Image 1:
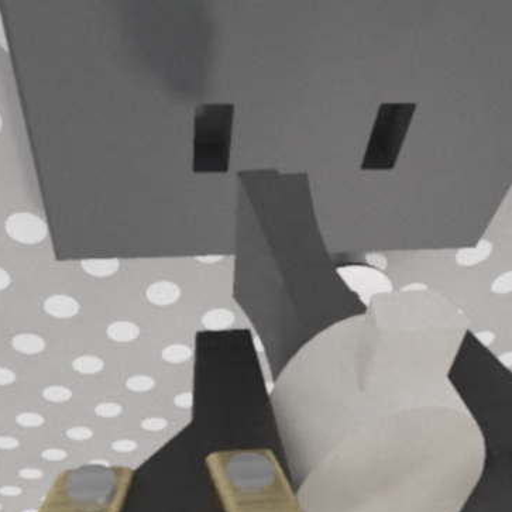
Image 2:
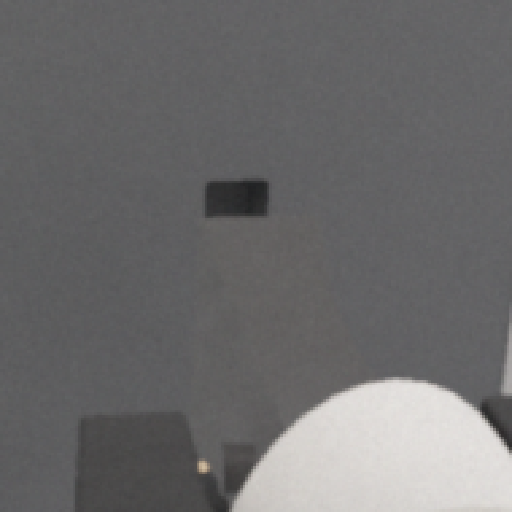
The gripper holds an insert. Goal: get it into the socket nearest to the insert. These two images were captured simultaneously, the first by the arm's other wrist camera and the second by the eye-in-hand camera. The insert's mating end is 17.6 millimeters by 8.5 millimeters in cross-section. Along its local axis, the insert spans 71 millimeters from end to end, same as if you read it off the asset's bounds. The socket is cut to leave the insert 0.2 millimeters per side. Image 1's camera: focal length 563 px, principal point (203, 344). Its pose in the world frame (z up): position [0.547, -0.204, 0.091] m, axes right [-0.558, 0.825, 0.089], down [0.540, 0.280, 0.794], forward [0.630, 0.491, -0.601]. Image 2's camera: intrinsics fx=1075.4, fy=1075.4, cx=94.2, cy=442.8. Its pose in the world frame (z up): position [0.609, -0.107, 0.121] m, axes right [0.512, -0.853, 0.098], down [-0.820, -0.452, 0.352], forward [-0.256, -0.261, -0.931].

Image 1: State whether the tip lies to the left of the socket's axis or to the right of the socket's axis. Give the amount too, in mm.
6 mm right
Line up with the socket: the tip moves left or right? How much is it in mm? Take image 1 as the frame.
6 mm left
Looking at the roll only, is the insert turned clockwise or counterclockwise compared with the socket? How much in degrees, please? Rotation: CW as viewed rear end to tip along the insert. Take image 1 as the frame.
1° counterclockwise
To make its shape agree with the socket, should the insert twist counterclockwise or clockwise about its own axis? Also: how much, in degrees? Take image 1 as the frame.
1° clockwise
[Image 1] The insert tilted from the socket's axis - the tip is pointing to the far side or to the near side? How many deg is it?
9° to the far side
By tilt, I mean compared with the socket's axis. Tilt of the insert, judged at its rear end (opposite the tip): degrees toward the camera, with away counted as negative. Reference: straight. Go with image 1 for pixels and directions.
9°
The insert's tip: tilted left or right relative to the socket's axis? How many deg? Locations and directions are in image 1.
5° left
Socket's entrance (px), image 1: (212, 140)
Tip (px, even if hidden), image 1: (253, 207)
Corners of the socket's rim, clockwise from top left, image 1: (194, 104), (234, 103), (228, 172), (192, 173)
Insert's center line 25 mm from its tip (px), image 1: (282, 277)
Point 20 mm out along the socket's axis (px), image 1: (221, 193)
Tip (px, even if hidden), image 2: (231, 290)
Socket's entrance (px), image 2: (235, 246)
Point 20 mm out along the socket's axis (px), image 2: (271, 275)
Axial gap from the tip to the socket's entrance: 25 mm
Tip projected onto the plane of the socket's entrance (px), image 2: (192, 250)
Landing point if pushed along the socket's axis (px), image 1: (238, 138)
